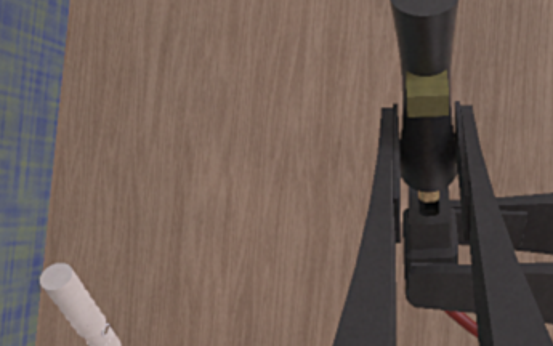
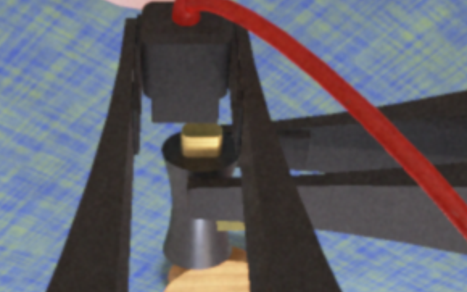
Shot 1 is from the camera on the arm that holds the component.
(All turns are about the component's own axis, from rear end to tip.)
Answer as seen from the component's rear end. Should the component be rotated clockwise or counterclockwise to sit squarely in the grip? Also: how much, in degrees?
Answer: 0.0°
